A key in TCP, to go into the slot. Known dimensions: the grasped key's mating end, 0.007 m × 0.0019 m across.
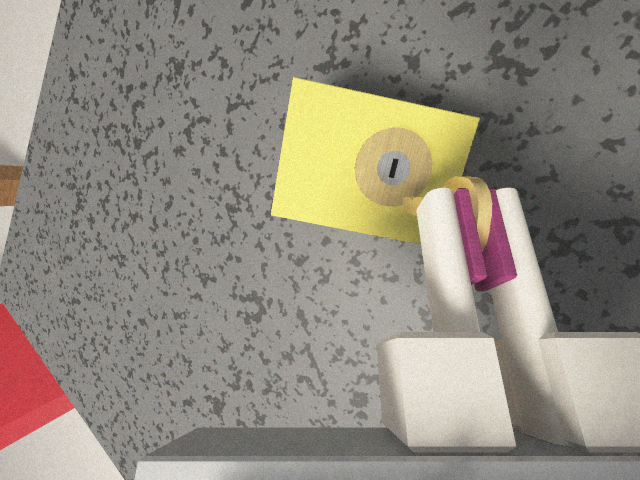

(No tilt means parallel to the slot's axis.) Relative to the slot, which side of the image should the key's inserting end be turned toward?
Right
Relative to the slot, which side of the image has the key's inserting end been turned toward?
Left
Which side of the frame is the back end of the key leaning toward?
Right
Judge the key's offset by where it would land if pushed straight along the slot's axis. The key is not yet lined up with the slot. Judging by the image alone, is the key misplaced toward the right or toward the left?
Toward the right
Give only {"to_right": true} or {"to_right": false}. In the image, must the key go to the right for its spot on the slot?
{"to_right": false}
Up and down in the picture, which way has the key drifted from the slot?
Down
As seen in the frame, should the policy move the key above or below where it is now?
Above
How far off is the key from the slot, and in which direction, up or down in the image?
11.5 mm down
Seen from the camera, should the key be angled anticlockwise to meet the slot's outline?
No
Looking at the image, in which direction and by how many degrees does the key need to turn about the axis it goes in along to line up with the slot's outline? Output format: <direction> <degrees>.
clockwise 11
